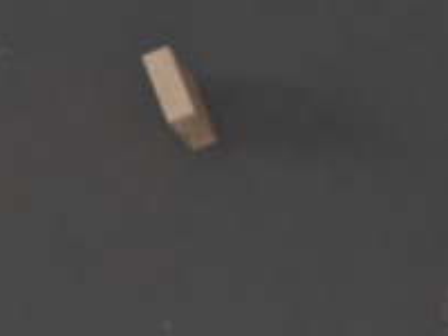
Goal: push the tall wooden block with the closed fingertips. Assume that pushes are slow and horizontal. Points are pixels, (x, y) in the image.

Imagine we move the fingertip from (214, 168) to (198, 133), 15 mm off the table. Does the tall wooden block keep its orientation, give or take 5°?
Yes.
